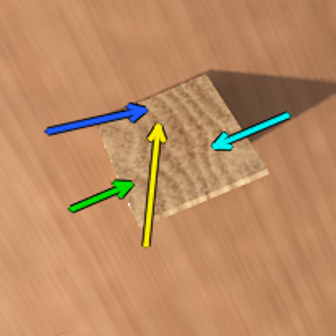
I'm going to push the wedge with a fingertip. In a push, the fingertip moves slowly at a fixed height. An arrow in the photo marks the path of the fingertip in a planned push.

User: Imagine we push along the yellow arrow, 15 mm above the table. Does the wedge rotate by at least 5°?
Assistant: Yes.
